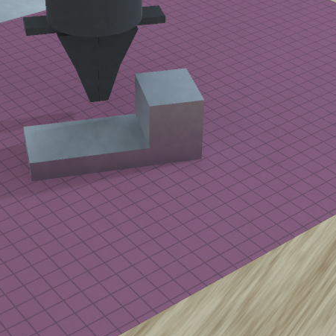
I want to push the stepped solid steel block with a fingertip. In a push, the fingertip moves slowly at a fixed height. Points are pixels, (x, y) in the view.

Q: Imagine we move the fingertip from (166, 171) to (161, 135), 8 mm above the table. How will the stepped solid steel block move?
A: It slides, and turns counterclockwise by about 20° (seen from above).
